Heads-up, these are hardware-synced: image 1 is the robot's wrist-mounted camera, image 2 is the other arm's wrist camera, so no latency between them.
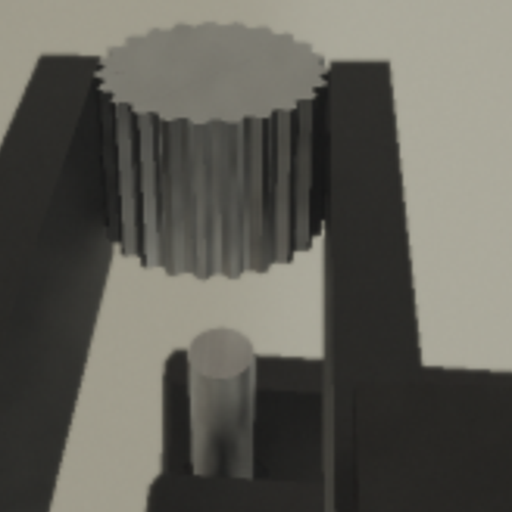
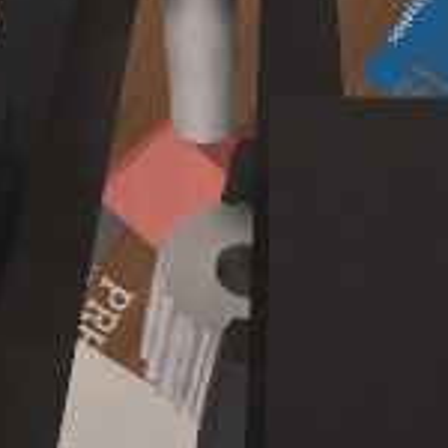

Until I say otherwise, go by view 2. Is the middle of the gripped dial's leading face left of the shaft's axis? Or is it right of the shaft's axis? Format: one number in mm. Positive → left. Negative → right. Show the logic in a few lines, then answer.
Leading end at x=246, y=270, shaft at x=206, y=118
Gap along the axis ≈ 24.1 mm
Pushed straight on, it lands at x=242, y=117
Its miss has a component of 35.7 px right
Scale that way ≈ 9.61 px/mm
Offset = 35.7 / 9.61 = 3.7 mm
So: -3.7

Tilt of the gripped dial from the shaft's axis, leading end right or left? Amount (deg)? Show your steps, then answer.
Leading end at x=246, y=270
10 mm back along its center line: x=232, y=323
If it were straight, that would be at x=248, y=325
The difference has a component of 15.7 px left
At about 8.35 px/mm, that's 15.7 / 8.35 = 1.9 mm
Its tail end leans asin(1.9 / 10) = 11° that way, so its leading end points right
So: Right, 11°
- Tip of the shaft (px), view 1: x=220, y=352
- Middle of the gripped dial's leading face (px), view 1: x=214, y=216
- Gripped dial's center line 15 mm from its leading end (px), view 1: x=212, y=75
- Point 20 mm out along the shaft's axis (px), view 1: x=218, y=221
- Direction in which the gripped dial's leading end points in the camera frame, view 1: [-0.01, 0.86, 0.50]
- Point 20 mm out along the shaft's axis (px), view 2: x=213, y=246
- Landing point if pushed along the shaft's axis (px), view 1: x=218, y=379
